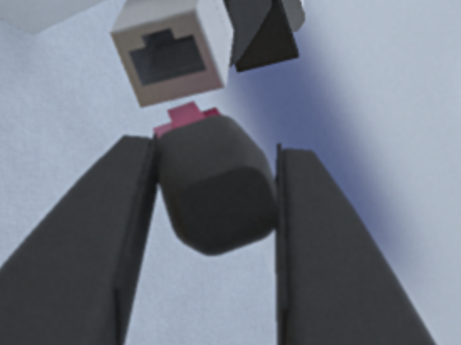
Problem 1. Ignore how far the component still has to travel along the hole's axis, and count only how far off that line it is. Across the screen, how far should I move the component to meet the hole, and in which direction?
7 mm to the left

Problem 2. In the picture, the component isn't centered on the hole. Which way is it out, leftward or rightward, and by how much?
Rightward, 7 mm

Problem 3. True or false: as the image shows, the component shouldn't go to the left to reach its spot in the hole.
False

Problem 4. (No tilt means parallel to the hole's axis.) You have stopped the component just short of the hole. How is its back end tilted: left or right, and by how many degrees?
Right, 9°

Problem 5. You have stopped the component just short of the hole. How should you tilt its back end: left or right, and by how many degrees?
Left, 9°

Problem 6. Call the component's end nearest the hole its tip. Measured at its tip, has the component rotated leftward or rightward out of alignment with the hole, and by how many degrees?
Leftward, 9°

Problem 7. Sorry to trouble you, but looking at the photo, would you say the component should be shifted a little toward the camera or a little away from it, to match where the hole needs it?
toward

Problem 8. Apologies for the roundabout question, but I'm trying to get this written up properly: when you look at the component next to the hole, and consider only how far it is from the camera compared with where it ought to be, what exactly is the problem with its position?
It's too far from the camera

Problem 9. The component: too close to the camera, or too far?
Too far

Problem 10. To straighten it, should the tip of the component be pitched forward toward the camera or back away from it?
The tip should be pitched forward toward the camera.

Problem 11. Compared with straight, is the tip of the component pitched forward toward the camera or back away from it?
The tip is pitched back away from the camera.
